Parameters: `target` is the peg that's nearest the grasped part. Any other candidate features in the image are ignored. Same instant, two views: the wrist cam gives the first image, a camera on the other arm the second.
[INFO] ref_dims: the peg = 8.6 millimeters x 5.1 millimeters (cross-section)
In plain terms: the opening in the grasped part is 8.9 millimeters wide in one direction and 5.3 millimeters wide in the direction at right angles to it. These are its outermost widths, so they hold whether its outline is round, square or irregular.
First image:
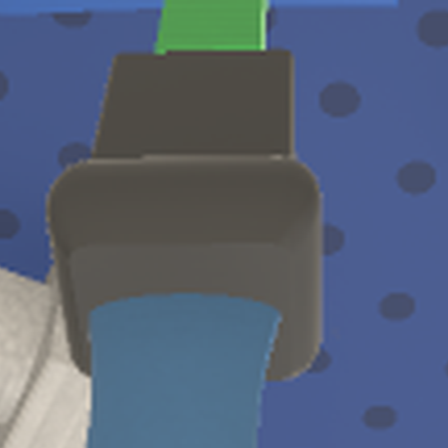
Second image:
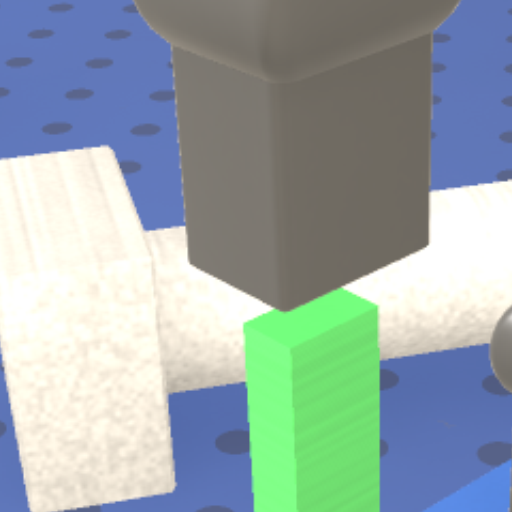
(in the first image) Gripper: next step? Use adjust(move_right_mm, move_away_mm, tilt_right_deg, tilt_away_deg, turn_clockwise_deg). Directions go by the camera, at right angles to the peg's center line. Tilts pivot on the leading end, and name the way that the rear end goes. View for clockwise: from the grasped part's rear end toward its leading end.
adjust(0.0, 0.0, 0, 0, 0)
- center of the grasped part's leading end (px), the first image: (206, 106)
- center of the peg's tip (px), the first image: (209, 76)
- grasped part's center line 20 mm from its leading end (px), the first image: (189, 264)
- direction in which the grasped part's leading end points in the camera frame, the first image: [0.03, -0.70, 0.71]
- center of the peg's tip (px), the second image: (311, 314)
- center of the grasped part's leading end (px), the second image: (309, 255)
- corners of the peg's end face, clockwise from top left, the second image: (243, 323), (331, 282), (379, 305), (290, 348)
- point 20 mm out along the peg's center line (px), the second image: (302, 44)
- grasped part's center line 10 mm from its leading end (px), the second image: (305, 121)
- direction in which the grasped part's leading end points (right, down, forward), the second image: [0.04, 0.82, 0.57]
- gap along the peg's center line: 4.7 mm
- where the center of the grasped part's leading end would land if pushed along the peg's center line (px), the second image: (311, 314)
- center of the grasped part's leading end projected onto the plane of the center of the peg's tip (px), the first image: (209, 76)
